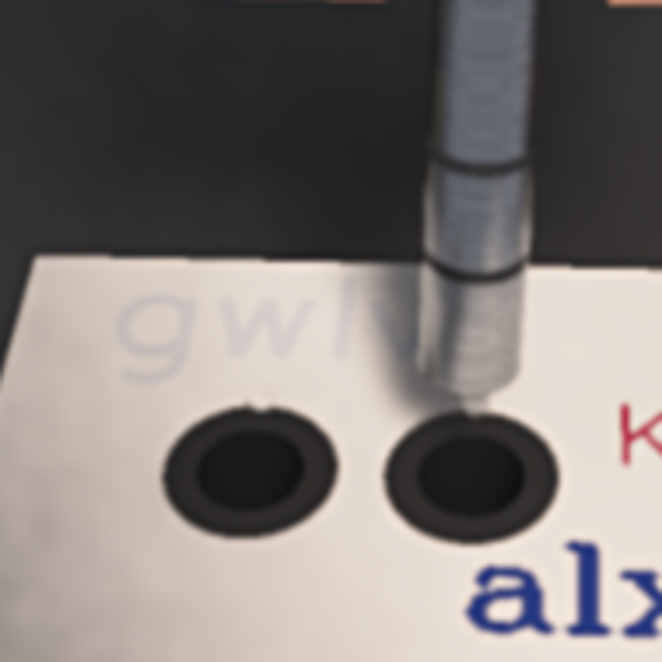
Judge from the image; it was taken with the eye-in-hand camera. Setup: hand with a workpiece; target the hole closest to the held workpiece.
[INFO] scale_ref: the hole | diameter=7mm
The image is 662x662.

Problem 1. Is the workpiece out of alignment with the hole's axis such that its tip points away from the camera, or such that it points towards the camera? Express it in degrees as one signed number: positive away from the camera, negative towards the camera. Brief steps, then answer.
If it were straight, the workpiece would be seen about 45° from end-on
It's seen about 53° from end-on
Its back end leans 53 - 45 = 8° away from the camera, so its tip points towards the camera
Final answer: -8
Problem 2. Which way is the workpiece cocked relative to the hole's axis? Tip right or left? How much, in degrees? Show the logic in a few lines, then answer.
Tip at (469,375)
20 mm back along its center line: (484,97)
If it were straight, that would be at (468,124)
The difference has a component of 16.3 px right
At about 17.34 px/mm, that's 16.3 / 17.34 = 0.9 mm
Its back end leans asin(0.9 / 20) = 3° that way, so its tip points left
Final answer: left, 3°
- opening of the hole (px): (471,476)
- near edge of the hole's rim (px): (471,518)
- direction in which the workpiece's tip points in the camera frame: [-0.04, 0.90, 0.43]
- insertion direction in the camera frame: [0.01, 0.83, 0.55]
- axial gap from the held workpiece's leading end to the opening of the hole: 9.2 mm
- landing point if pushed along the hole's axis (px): (470,478)
